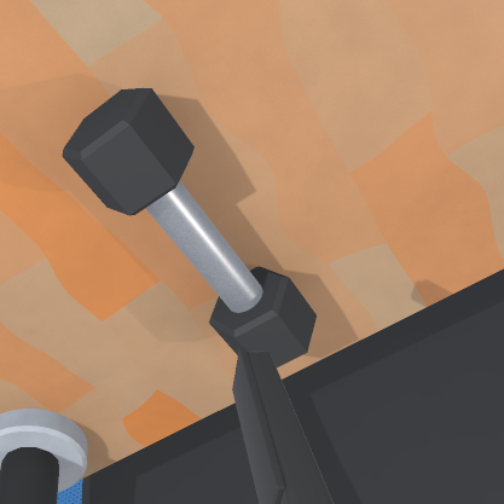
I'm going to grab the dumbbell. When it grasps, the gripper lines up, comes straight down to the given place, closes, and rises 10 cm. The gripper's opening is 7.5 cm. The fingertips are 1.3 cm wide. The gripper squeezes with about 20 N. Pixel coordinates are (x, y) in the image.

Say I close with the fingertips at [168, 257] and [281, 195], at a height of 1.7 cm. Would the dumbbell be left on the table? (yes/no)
no
